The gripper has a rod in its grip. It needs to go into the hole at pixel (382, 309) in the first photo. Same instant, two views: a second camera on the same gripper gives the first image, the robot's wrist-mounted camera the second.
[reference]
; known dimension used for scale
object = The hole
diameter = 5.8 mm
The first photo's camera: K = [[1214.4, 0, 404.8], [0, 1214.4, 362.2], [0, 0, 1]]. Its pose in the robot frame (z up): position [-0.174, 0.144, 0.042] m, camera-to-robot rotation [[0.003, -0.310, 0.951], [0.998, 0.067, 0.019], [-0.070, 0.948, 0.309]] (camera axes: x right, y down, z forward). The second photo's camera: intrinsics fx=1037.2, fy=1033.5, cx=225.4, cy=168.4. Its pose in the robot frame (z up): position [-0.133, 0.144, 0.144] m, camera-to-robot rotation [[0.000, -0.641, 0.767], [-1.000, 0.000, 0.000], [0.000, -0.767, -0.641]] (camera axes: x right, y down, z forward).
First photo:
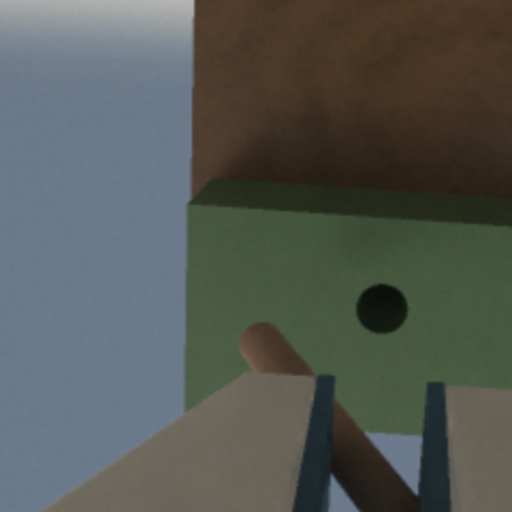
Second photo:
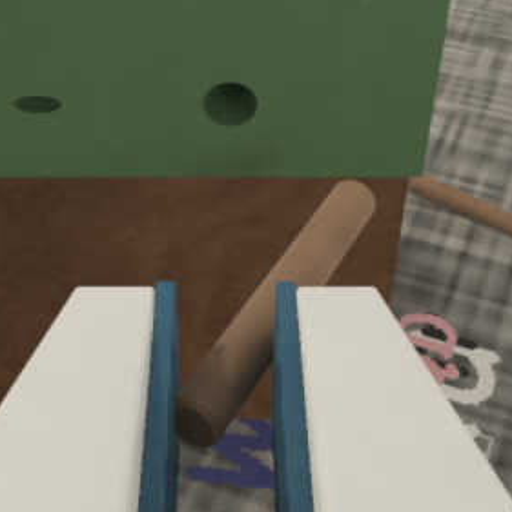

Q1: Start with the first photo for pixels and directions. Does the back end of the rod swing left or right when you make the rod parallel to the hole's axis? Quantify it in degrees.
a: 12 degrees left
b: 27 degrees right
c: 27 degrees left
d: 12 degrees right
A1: c

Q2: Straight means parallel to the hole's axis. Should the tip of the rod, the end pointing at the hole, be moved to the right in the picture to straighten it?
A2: Yes

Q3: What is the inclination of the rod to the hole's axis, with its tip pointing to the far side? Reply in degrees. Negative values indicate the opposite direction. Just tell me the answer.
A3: -4

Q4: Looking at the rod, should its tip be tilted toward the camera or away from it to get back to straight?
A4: away

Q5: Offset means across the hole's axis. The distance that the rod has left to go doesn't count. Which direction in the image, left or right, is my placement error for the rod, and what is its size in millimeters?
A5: Left, 12 mm

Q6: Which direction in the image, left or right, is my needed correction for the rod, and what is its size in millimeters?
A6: Right, 12 mm
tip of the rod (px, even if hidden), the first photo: (258, 340)
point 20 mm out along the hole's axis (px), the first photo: (377, 365)
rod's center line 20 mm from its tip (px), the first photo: (335, 438)
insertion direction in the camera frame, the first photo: [0.00, -0.31, 0.95]
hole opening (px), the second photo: (230, 104)
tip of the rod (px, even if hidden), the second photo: (355, 197)
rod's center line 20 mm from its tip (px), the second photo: (269, 317)
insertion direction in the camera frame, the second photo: [0.00, -0.64, 0.77]
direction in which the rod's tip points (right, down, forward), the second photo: [0.44, -0.46, 0.77]
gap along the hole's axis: 15 mm
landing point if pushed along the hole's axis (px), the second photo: (341, 105)
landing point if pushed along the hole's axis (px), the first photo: (274, 300)

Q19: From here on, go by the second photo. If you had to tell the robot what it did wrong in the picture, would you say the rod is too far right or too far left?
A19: I'd say it's too far right.

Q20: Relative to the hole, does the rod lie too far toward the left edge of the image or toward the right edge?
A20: It lies too far toward the right edge.

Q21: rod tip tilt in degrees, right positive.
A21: 25

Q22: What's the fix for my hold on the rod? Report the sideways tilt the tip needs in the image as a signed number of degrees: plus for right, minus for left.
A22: -25°

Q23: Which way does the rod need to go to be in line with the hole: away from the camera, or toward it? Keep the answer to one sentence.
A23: It needs to go toward the camera.

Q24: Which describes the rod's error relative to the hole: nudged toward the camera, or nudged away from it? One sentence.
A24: It's nudged away from the camera.
